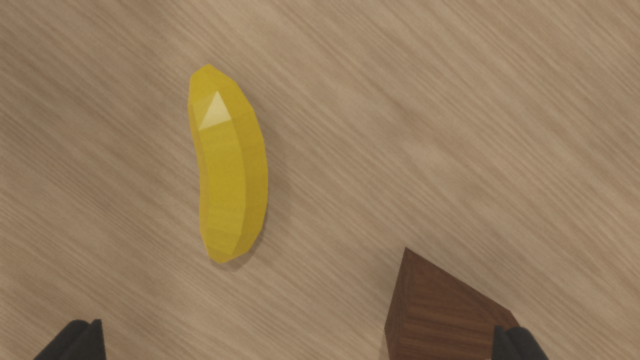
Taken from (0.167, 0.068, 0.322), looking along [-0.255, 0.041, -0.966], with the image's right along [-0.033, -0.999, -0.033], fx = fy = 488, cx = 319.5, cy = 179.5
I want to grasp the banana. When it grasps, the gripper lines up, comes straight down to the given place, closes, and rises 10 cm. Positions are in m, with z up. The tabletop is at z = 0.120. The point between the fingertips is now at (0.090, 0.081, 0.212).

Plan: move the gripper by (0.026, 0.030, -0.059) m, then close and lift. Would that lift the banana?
No

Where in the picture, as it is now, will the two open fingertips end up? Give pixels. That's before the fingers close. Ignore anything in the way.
(90, 198) and (361, 200)

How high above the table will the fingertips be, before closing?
0.033 m

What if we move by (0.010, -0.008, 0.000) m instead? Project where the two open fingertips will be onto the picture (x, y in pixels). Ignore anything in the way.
(130, 319) and (523, 326)

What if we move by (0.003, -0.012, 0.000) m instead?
(152, 344) and (541, 351)

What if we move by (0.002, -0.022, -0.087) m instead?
(248, 228) and (480, 231)
